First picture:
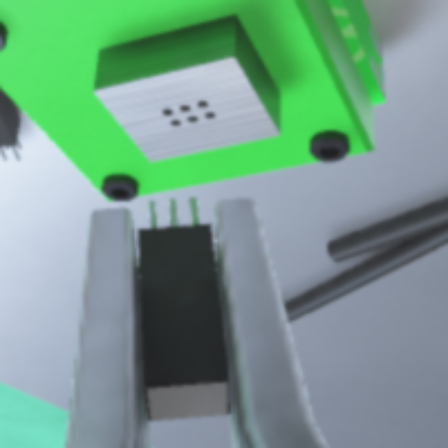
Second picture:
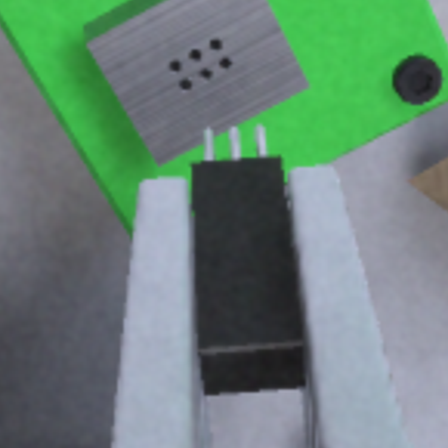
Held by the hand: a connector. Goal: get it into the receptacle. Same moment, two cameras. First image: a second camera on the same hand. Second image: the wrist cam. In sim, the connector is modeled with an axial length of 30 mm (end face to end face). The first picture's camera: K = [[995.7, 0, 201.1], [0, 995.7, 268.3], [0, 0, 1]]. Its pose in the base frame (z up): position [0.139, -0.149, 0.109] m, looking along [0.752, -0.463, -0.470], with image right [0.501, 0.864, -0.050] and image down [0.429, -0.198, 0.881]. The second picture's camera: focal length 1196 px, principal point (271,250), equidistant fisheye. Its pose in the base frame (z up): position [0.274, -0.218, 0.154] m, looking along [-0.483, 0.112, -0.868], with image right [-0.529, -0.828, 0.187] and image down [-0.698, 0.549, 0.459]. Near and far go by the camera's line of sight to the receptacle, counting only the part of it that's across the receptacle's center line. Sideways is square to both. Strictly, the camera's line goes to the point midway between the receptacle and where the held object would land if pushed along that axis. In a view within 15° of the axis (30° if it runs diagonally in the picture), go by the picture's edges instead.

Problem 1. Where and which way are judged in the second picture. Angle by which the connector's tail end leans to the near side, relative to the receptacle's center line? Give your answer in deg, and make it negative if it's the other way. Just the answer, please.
-14

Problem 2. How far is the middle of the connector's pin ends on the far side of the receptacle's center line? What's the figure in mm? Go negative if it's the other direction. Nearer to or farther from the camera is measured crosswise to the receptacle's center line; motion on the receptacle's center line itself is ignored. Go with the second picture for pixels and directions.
+2.7

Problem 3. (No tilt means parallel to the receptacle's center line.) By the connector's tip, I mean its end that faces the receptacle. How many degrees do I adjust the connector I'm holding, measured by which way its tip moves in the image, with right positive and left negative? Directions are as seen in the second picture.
-12°

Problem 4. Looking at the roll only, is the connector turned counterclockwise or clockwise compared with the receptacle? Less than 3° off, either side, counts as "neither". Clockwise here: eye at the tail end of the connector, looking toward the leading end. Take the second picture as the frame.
Clockwise
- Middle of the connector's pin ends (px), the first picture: (173,209)
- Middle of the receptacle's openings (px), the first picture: (189,114)
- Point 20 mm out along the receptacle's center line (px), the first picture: (180,244)
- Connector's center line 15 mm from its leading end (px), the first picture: (180,297)
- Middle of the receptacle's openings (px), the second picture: (200,65)
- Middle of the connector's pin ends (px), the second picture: (234,140)
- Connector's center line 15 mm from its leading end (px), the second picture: (242,245)
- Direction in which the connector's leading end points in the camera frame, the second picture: [-0.07, -0.71, 0.70]
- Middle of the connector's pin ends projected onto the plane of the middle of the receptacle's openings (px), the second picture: (211,85)
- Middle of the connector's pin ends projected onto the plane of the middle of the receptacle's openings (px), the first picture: (181,102)
